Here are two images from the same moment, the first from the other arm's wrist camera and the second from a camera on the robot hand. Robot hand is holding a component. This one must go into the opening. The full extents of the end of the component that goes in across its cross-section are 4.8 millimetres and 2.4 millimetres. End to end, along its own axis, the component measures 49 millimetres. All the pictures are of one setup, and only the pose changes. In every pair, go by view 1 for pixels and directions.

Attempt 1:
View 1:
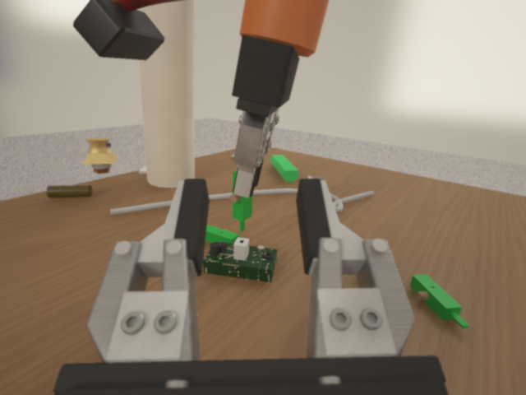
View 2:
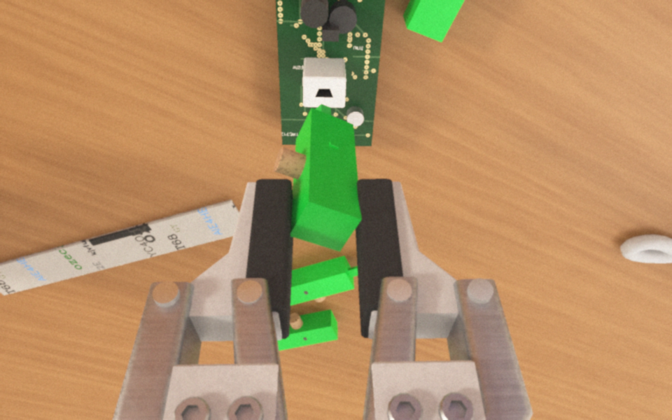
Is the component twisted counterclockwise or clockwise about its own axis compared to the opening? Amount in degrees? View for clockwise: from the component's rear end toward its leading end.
Clockwise, 23°
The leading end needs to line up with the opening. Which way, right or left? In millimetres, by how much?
Right, 0.2 mm
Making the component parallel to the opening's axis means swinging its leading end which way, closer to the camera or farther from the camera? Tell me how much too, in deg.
0°
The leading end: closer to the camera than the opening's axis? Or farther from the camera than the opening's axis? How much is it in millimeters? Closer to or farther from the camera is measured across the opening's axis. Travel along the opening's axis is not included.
0.0 mm

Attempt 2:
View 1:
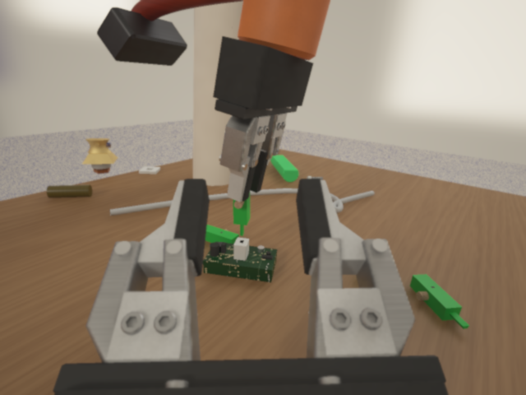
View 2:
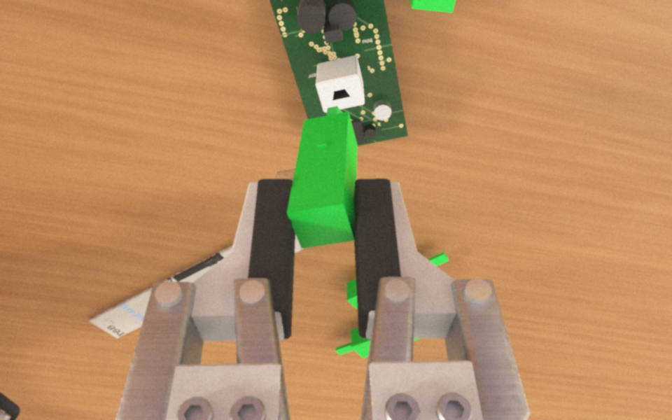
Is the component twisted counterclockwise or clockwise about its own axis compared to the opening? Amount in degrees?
0°
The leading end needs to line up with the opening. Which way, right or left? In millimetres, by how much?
Left, 0.1 mm
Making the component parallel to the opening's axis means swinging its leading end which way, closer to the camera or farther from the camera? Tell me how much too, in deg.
Closer, 2°
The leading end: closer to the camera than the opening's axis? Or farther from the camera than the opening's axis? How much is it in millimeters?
Closer, 2.2 mm

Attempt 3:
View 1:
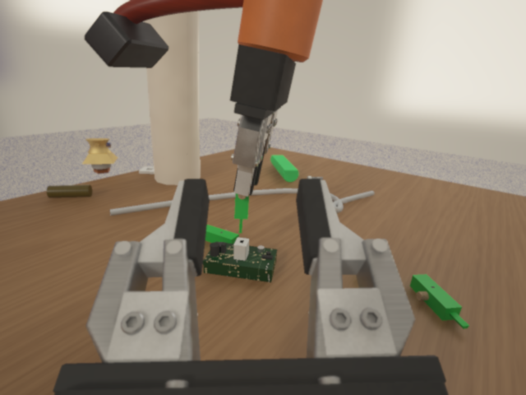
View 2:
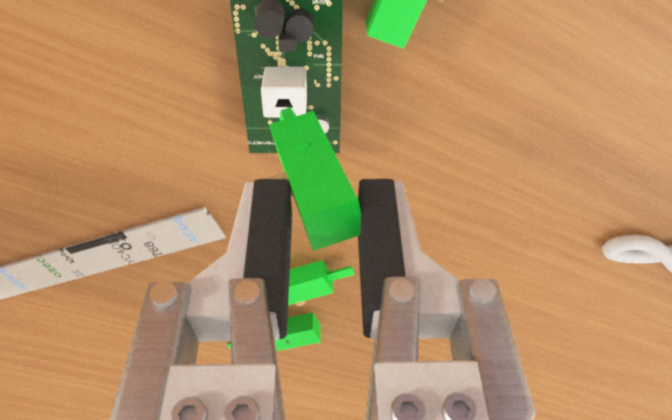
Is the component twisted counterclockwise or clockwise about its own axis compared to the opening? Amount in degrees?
Counterclockwise, 10°
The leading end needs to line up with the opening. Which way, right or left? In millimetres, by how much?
Right, 1.2 mm
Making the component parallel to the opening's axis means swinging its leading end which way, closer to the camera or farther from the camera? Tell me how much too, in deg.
Farther, 15°
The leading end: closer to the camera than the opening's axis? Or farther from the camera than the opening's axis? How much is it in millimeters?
Farther, 1.5 mm

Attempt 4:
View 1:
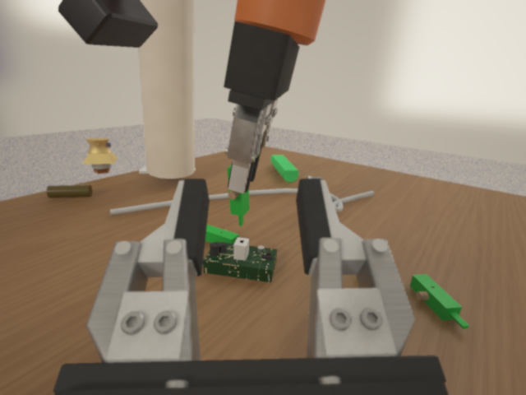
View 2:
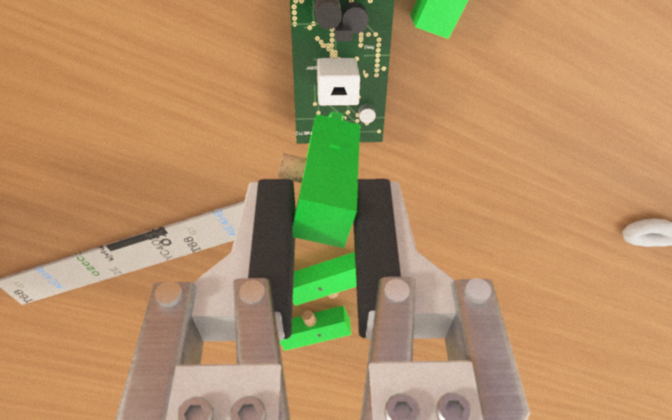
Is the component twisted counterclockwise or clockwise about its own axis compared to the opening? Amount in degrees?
Clockwise, 12°
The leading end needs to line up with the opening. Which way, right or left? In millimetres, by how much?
Right, 0.8 mm
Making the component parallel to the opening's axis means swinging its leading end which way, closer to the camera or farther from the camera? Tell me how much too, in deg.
Closer, 6°
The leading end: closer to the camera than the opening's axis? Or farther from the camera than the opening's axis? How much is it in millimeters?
Closer, 1.6 mm

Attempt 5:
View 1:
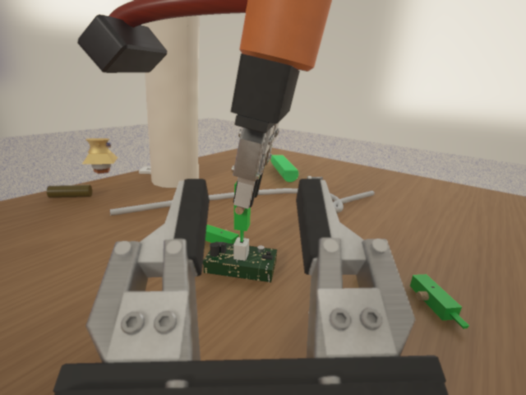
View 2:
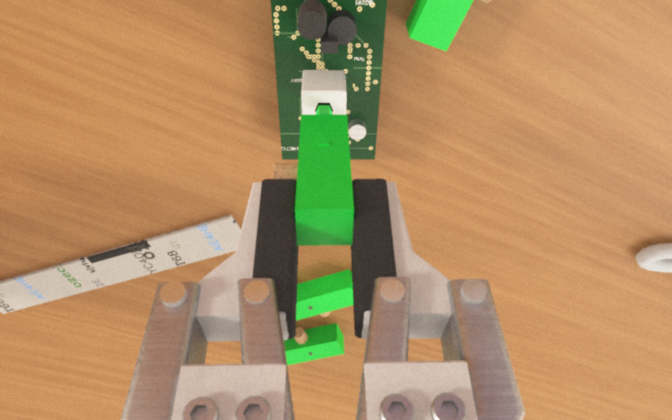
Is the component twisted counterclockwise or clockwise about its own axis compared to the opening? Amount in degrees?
0°
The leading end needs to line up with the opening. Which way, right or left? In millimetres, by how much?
0.0 mm
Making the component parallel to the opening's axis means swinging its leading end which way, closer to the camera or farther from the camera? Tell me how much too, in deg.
0°
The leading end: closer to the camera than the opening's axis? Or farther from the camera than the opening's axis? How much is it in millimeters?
0.0 mm

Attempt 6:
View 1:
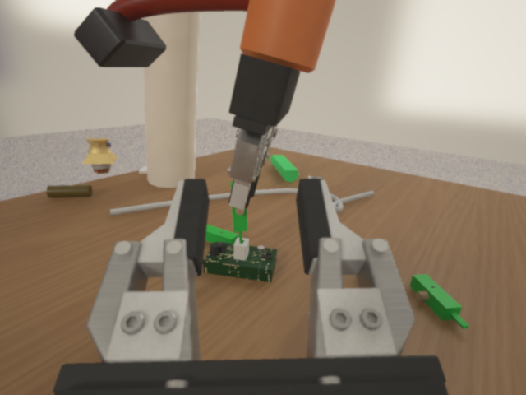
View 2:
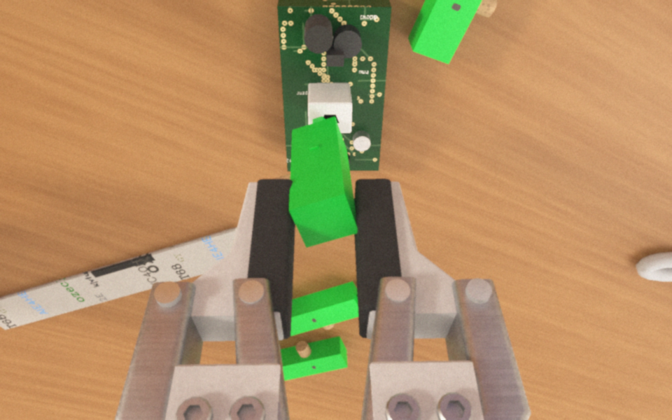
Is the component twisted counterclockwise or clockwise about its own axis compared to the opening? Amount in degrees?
Counterclockwise, 18°
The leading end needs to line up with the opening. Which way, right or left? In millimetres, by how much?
Right, 0.7 mm
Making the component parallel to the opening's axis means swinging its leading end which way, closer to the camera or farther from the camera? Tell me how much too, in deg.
Farther, 2°
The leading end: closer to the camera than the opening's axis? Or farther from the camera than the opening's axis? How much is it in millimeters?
Closer, 3.2 mm
